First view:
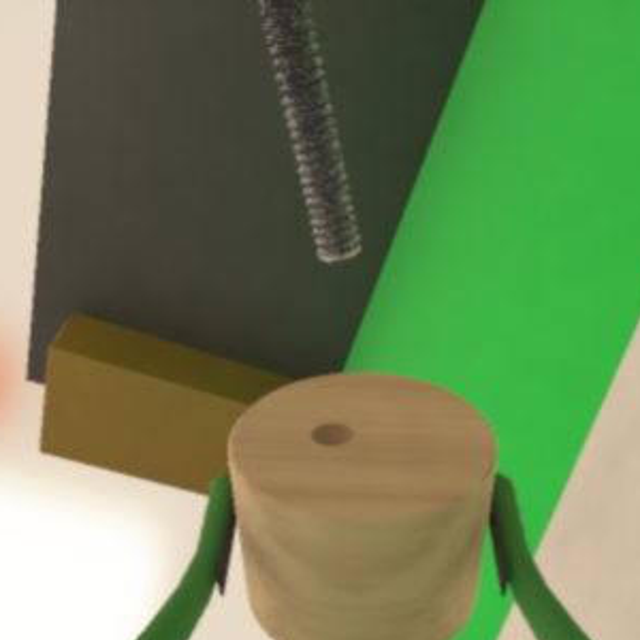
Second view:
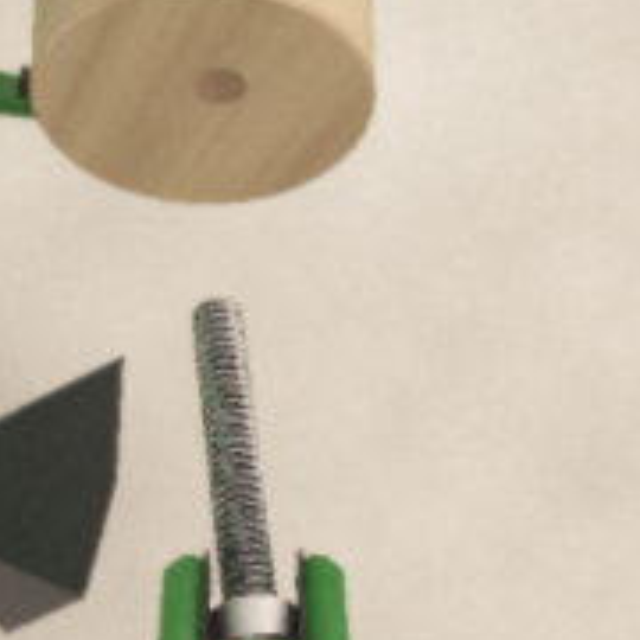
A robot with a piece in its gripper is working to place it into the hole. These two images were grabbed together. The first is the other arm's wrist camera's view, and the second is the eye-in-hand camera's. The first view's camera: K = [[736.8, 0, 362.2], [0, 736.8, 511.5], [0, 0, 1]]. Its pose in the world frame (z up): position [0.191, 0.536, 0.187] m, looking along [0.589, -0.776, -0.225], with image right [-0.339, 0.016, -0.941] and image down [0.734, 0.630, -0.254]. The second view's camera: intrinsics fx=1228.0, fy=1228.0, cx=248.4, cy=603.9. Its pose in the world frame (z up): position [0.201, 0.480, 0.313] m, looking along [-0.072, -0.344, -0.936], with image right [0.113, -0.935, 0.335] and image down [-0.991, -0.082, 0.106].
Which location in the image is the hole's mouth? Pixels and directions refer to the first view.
(332, 434)
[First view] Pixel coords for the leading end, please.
(340, 253)
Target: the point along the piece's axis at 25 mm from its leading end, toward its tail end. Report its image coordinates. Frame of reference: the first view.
(291, 34)
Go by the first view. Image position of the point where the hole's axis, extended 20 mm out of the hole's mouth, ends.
(328, 314)
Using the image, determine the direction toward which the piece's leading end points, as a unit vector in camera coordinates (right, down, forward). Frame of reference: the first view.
[0.20, 0.77, 0.60]
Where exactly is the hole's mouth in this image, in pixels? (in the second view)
(220, 87)
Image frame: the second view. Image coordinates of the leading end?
(216, 311)
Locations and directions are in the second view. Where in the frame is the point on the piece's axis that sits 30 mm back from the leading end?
(242, 542)
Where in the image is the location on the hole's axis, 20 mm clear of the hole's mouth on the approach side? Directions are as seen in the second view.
(220, 237)
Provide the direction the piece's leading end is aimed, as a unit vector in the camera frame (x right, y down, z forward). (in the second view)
[-0.10, -0.90, 0.42]
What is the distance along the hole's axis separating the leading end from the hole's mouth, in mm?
29 mm
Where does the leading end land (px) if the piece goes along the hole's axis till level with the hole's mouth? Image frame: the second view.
(216, 96)
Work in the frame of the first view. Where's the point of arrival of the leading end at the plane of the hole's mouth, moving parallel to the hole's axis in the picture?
(342, 433)
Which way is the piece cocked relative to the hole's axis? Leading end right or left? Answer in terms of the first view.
Right
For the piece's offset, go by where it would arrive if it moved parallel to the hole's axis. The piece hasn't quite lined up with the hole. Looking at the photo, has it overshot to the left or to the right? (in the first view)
It has overshot to the right.
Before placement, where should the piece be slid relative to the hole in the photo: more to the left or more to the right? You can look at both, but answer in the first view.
It should be slid more to the left.
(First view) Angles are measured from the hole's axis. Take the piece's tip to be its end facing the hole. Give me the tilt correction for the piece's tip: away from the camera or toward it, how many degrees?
Away from the camera, 2°
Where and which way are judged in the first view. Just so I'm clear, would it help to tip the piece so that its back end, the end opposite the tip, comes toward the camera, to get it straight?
Yes
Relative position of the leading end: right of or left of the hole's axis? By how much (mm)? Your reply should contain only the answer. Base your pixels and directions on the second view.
0 mm
